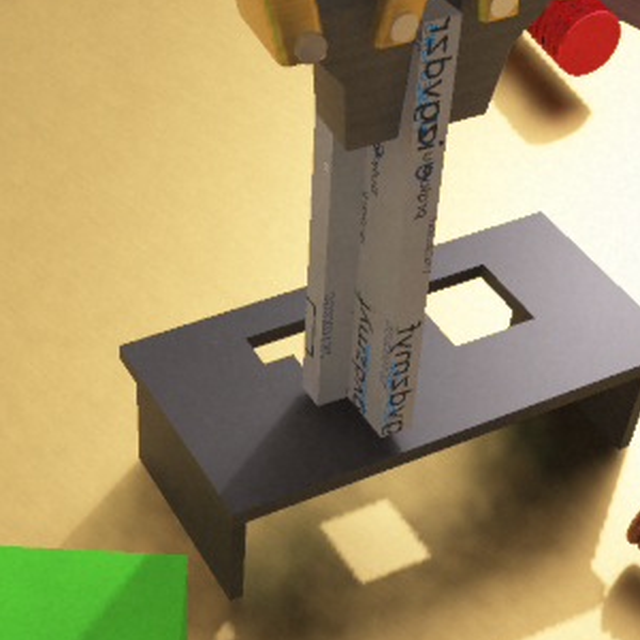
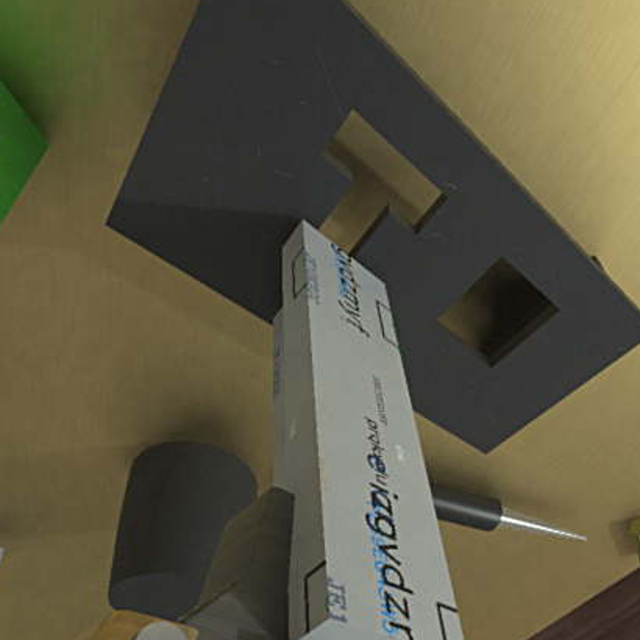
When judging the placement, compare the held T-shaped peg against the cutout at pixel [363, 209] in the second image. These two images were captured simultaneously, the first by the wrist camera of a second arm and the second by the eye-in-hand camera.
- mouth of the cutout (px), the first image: (317, 355)
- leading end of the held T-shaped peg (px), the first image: (370, 401)
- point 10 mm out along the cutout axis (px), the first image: (320, 317)
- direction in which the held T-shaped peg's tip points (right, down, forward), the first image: [0.01, 0.68, 0.73]
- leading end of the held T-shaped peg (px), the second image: (314, 292)
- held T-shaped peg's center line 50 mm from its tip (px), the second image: (329, 472)
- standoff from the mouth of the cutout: 1.8 mm
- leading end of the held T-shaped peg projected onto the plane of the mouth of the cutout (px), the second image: (314, 287)
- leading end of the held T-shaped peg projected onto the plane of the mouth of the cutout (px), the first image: (369, 408)

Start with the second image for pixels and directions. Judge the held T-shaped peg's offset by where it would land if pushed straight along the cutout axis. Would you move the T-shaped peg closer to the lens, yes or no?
Yes

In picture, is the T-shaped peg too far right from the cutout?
No

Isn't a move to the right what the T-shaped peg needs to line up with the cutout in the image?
Yes

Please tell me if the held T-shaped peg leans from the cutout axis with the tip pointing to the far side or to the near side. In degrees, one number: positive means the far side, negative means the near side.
3

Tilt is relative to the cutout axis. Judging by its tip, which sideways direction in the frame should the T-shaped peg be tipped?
Right

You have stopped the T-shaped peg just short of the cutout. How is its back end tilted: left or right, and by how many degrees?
Right, 3°

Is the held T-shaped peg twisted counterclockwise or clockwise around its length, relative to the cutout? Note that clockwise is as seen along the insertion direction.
clockwise

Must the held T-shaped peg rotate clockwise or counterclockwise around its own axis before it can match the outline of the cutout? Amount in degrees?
counterclockwise, 2°

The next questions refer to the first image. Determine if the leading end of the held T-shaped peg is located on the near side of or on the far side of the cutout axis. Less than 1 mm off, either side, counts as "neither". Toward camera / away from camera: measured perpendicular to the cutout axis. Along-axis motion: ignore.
near side

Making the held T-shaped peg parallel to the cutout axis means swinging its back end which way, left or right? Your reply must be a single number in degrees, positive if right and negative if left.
2
